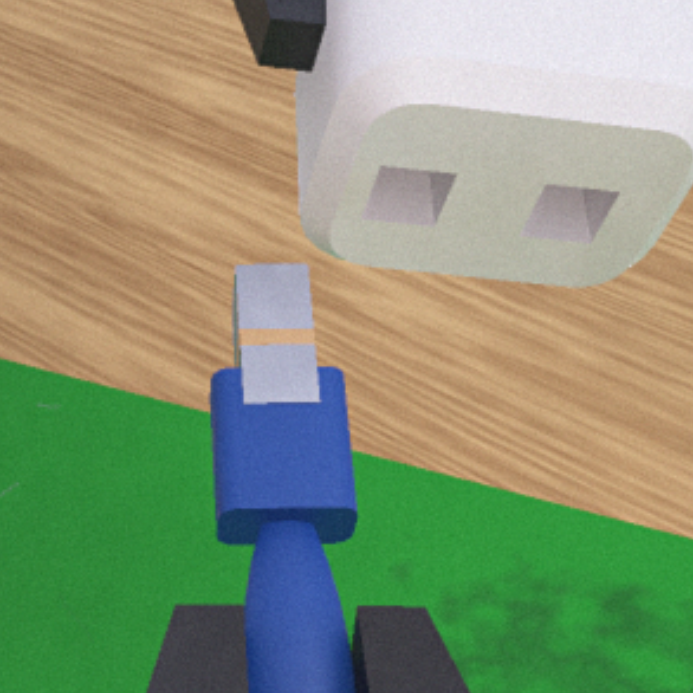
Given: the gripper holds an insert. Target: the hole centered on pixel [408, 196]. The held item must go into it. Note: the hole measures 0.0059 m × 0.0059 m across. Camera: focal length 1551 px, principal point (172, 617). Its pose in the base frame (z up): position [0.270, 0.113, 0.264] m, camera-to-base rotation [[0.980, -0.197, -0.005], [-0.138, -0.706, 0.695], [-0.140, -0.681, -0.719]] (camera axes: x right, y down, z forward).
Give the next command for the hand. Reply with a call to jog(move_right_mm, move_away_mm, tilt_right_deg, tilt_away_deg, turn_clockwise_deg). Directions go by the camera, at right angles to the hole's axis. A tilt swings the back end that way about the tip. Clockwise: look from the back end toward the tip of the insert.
jog(10.6, 2.6, -2, -1, 7)
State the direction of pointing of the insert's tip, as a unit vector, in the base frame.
[0.14, 0.95, 0.29]
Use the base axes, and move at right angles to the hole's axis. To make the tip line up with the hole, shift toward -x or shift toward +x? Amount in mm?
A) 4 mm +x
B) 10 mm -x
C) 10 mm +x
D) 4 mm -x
C
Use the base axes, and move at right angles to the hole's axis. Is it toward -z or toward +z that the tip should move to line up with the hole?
-z
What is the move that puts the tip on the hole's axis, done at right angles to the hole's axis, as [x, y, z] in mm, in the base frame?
[10.5, -1.2, -2.7]
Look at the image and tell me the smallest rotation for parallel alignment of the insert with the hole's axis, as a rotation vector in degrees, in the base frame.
[-1, 1, -2]
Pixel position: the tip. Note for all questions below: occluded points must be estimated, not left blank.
(268, 286)
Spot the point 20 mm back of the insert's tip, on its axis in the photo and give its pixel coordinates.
(286, 526)
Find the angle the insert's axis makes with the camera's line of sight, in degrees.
52
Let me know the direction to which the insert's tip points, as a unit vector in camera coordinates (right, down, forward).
[-0.03, -0.89, 0.45]
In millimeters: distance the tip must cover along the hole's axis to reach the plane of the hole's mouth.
10 mm
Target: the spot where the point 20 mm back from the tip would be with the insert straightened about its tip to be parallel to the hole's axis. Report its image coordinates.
(275, 525)
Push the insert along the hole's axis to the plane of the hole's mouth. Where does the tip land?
(266, 184)
